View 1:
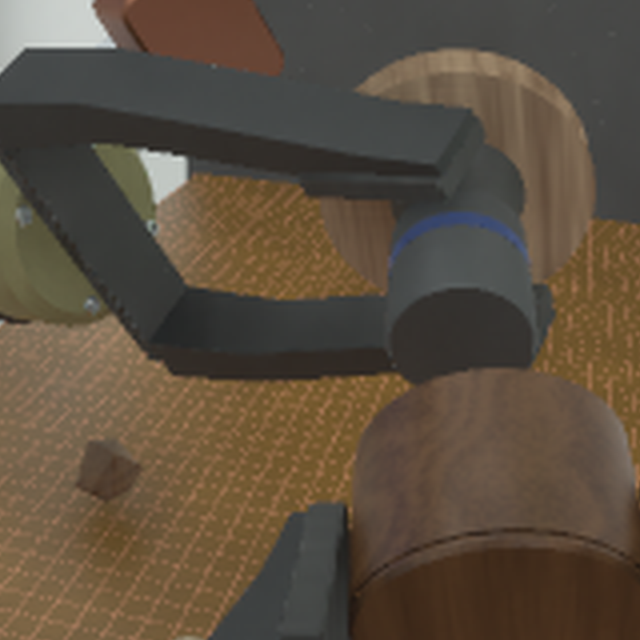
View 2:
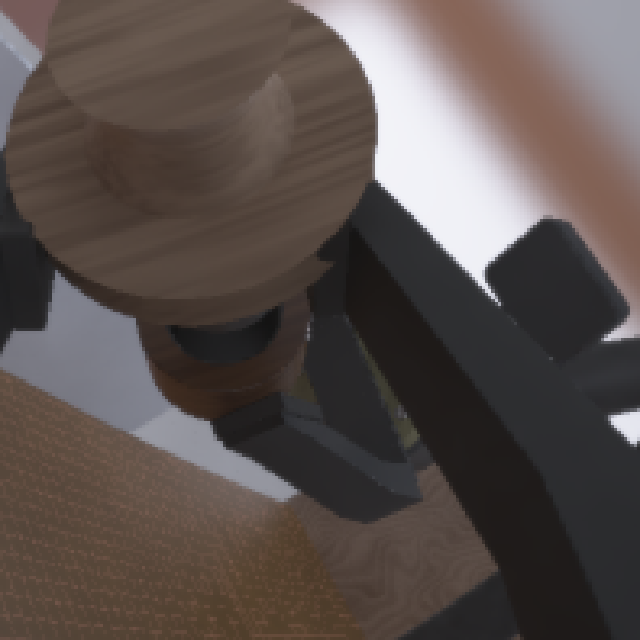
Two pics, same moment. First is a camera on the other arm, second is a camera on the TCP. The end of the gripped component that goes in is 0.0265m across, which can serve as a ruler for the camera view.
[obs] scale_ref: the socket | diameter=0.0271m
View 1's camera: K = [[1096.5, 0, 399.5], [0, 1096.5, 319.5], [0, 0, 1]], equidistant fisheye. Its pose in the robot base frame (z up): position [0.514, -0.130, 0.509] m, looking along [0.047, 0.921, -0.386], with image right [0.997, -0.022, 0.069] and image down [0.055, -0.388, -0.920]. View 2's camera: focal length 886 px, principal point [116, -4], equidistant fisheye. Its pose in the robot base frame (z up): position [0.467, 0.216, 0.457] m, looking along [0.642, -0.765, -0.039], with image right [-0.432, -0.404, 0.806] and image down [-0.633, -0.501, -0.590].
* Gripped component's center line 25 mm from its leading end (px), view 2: [210, 223]
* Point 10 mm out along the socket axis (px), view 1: [488, 418]
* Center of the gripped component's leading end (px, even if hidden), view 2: [221, 276]
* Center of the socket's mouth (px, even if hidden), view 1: [491, 465]
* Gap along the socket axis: 28.4 mm

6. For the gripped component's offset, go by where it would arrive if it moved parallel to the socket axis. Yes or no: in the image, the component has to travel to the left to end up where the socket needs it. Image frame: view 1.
No

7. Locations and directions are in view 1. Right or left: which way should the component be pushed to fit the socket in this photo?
It should be pushed to the right.

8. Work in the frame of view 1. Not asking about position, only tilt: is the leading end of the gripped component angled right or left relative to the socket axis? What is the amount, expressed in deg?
1 degree left
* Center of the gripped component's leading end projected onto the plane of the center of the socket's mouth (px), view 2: [224, 322]
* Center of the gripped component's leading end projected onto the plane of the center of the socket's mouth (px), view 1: [469, 471]
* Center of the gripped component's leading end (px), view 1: [461, 346]
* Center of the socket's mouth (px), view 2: [223, 308]
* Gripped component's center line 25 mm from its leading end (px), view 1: [459, 262]

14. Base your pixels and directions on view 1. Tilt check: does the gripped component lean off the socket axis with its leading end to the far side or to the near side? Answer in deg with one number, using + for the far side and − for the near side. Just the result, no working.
-3

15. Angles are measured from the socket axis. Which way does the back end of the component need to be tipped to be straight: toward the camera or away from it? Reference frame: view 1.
The back end needs to be tipped toward the camera.

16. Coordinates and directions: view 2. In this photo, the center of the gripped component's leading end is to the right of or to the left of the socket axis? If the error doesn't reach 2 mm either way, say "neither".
neither
